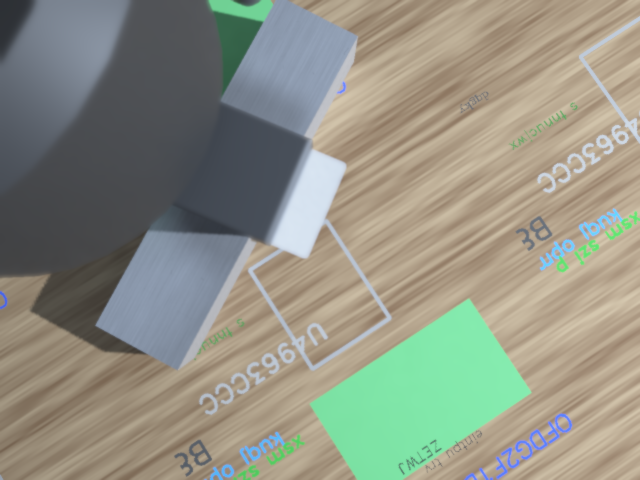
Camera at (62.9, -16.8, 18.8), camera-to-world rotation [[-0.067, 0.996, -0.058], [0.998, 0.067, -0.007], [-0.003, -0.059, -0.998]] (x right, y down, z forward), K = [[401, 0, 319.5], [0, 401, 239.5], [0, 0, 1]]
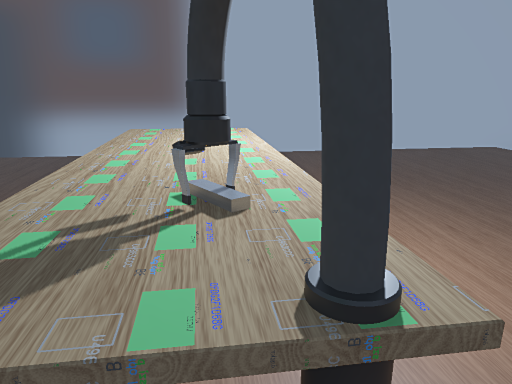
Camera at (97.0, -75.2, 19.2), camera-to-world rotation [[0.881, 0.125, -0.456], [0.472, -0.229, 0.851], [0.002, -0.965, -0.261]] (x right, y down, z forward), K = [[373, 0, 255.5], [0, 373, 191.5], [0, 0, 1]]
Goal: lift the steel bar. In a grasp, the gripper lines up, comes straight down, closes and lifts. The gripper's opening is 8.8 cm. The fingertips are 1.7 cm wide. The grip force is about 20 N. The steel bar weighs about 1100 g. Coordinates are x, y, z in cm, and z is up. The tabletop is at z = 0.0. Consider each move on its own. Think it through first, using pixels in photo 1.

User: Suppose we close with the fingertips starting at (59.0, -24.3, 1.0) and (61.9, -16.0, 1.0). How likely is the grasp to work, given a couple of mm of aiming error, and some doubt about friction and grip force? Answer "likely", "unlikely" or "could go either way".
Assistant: Open fingertips: (160, 167) and (340, 242)
Their height above the table: 1.0 cm
Way in: clear.
The fingers overlap it by 1.2 cm from their tips.
Width at the pads: 3.8 cm
Once gripped, the pads press on it head-on.
Weight: about 1100 g
Center of mass: (234, 183), 0.6 cm horizontally from the middle of where it's gripped
The pads can hold that.
Answer: likely

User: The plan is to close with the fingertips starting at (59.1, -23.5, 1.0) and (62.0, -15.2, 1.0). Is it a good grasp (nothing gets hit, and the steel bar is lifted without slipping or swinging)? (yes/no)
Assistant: Open fingertips: (177, 169) and (357, 245)
Their height above the table: 1.0 cm
Way in: clear.
The fingers overlap it by 1.2 cm from their tips.
Width at the pads: 3.8 cm
Once gripped, the pads press on it head-on.
Weight: about 1100 g
Center of mass: (234, 183), 0.4 cm horizontally from the middle of where it's gripped
The pads can hold that.
Answer: yes

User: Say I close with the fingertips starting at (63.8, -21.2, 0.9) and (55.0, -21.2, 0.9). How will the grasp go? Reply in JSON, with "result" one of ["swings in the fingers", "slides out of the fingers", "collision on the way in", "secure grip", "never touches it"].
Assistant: Open fingertips: (220, 277) and (235, 84)
Their height above the table: 0.9 cm
Way in: a finger hits the steel bar at (190, 279).
Answer: {"result": "collision on the way in"}

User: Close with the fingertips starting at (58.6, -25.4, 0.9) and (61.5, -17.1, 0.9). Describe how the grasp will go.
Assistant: Open fingertips: (138, 155) and (317, 230)
Their height above the table: 0.9 cm
Way in: clear.
The fingers overlap it by 1.3 cm from their tips.
Width at the pads: 4.0 cm
Once gripped, the pads press on it about 5° from head-on.
Weight: about 1100 g
Center of mass: (234, 183), 0.5 cm horizontally from the middle of where it's gripped
The pads can hold that.
Answer: It's held firmly, and lifts cleanly.
